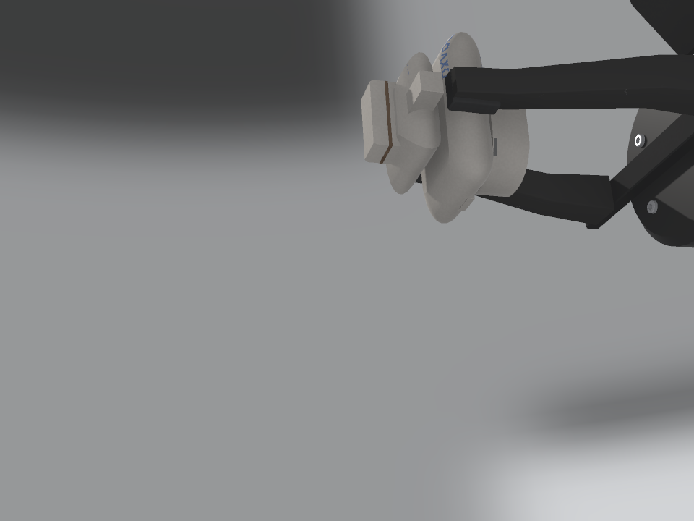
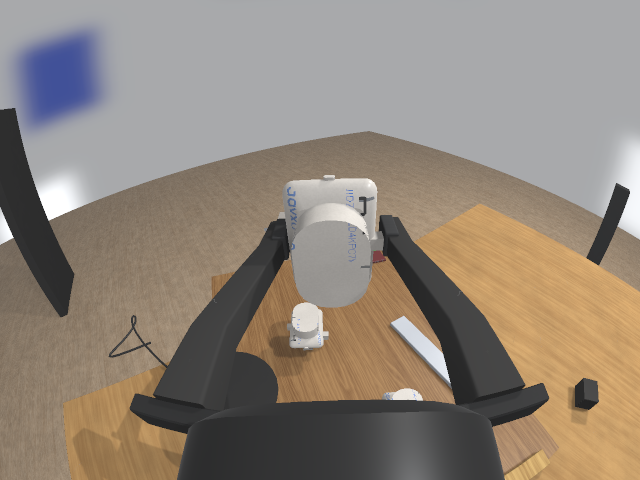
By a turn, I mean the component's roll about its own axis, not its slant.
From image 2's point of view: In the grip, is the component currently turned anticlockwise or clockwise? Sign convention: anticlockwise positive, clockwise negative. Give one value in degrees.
-0.5
